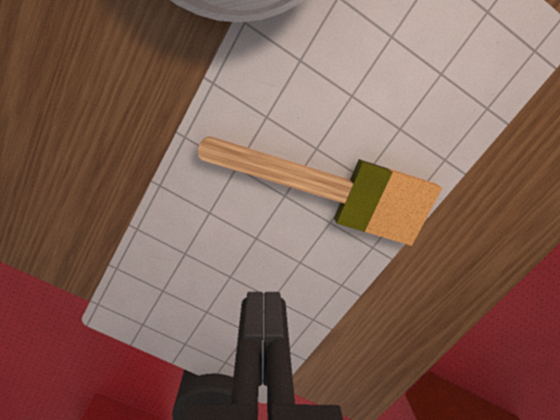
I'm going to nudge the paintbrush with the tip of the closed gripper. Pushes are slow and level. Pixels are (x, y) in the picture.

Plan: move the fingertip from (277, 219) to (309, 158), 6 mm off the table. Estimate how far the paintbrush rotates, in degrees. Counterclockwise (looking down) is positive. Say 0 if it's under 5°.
-23
